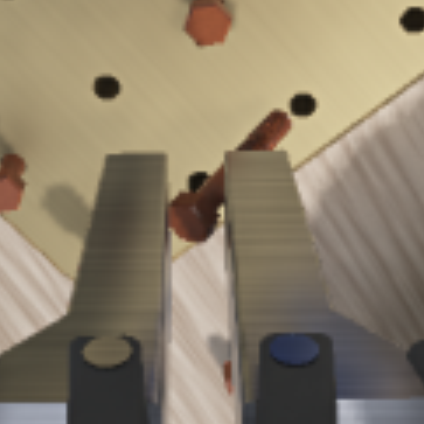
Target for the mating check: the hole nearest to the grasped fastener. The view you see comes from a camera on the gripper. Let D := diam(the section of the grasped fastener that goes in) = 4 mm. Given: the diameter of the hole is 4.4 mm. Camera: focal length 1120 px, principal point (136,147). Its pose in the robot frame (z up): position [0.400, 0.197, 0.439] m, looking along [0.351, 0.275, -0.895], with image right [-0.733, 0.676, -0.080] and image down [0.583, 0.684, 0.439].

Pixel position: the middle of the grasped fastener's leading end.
(280,120)

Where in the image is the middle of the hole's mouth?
(302,105)

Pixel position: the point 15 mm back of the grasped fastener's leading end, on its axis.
(230,175)

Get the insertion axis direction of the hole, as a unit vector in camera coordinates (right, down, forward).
[0.08, -0.44, 0.89]

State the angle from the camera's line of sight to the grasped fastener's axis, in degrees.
42°

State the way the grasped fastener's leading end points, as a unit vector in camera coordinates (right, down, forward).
[0.54, -0.52, 0.66]

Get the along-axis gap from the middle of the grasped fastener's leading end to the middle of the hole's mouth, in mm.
11.7 mm

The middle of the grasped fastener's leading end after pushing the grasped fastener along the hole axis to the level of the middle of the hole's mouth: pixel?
(278,89)

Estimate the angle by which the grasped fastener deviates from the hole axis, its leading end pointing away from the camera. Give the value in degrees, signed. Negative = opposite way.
-6

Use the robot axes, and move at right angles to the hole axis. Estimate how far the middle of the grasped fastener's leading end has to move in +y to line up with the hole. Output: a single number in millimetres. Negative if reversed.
4.6

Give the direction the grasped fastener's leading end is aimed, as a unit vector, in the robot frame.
[-0.47, 0.20, -0.86]

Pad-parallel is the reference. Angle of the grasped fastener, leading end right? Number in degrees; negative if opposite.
31

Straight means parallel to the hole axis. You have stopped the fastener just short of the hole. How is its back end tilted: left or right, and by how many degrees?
Left, 30°

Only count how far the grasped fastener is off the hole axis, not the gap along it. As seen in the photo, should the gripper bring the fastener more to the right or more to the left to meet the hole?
It should bring it more to the right.

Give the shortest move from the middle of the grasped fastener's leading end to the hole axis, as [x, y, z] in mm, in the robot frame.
[-1.2, 4.6, 0.0]

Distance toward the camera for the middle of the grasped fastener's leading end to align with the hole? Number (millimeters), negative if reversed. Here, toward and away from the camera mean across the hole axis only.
-3.2

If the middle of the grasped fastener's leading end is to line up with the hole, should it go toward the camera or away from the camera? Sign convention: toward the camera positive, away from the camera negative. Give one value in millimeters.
-3.2
